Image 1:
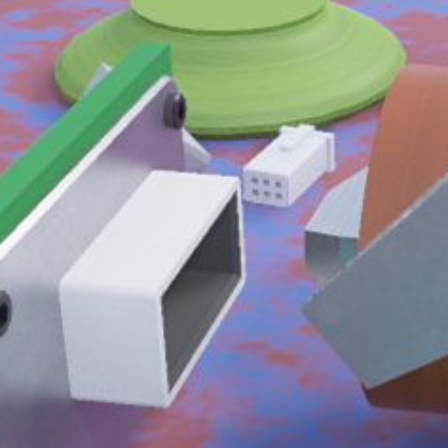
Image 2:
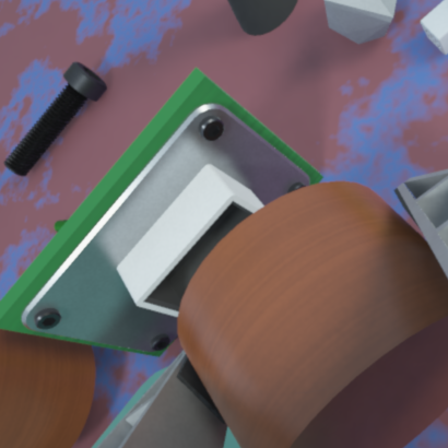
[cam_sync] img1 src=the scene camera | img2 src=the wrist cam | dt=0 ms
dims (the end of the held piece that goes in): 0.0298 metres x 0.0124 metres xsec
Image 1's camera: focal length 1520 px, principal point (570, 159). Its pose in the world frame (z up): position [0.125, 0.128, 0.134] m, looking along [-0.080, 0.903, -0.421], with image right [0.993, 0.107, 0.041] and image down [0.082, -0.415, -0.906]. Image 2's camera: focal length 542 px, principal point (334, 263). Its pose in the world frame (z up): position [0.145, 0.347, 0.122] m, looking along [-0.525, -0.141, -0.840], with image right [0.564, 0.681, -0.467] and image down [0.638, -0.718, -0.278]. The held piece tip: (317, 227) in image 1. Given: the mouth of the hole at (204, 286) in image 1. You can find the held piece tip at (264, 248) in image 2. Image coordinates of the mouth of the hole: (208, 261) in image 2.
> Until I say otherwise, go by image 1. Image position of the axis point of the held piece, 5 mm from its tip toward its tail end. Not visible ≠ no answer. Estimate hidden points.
(350, 230)
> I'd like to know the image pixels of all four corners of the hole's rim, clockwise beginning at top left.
(235, 197), (240, 274), (170, 385), (163, 299)
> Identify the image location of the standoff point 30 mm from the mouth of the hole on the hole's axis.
(414, 305)
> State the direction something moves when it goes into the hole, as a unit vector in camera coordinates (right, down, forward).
[-0.99, -0.08, 0.08]
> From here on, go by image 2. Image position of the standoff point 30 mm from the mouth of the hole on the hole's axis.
(270, 350)
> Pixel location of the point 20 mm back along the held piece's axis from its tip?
(313, 309)
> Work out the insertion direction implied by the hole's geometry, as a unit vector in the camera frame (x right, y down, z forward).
[-0.56, -0.64, 0.52]
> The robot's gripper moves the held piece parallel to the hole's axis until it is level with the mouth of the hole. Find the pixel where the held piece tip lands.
(237, 214)
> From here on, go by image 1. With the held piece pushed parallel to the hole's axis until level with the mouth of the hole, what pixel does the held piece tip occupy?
(233, 220)
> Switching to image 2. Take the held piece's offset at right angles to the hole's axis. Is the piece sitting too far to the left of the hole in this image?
No
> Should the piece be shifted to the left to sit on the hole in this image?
Yes
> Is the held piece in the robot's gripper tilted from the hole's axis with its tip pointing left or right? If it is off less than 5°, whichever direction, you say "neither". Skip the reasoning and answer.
neither
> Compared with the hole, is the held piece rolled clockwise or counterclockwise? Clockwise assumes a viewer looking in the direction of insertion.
clockwise
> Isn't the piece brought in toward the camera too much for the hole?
Yes
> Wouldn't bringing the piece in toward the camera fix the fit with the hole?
No
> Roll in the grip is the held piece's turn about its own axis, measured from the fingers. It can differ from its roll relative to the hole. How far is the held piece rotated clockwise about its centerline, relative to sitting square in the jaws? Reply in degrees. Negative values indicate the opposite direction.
0
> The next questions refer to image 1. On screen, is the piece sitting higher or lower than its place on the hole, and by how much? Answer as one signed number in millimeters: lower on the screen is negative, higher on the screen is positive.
+9.8 mm
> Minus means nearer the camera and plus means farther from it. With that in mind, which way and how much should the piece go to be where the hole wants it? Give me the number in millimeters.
-10.5 mm
